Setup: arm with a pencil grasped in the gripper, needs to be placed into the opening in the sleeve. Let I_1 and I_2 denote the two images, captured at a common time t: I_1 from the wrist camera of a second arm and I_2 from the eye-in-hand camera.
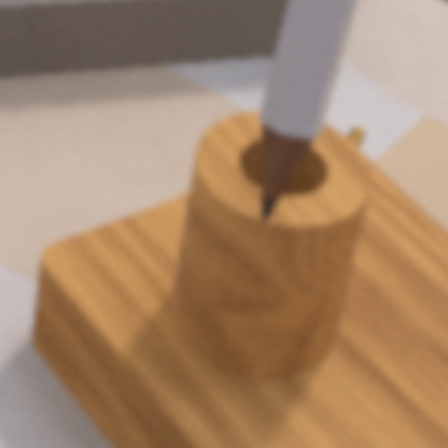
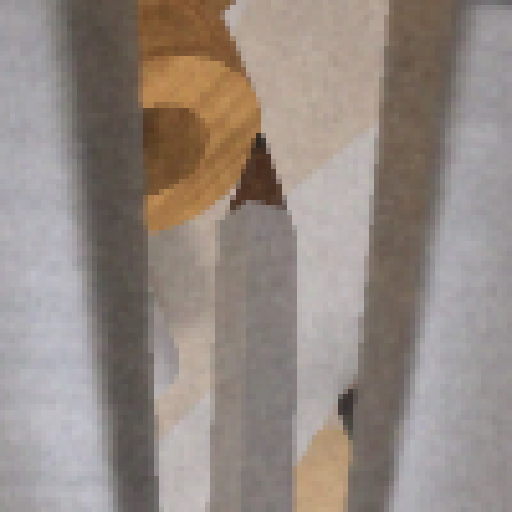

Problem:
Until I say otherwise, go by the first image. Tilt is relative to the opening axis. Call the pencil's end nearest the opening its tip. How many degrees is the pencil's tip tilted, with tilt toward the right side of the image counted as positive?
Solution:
-4°

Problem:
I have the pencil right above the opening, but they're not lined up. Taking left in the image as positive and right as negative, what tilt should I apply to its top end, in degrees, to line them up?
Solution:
4°

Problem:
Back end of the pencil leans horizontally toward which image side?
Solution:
Right

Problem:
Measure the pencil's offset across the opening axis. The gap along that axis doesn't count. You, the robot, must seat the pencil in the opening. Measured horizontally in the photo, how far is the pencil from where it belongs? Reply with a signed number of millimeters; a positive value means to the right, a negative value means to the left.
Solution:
-1.2 mm

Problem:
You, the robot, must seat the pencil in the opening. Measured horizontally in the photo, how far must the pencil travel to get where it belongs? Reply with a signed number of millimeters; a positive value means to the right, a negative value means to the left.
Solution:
+1.2 mm

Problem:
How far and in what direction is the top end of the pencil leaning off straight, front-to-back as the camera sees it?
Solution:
20° away from the camera

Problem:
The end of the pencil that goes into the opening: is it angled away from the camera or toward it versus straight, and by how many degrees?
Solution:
Toward the camera, 20°

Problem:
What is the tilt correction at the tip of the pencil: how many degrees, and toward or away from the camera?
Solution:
20° away from the camera

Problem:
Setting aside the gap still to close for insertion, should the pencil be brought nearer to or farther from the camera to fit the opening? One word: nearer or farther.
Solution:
farther

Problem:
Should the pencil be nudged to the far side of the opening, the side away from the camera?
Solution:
Yes

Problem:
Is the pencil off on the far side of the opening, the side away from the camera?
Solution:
No
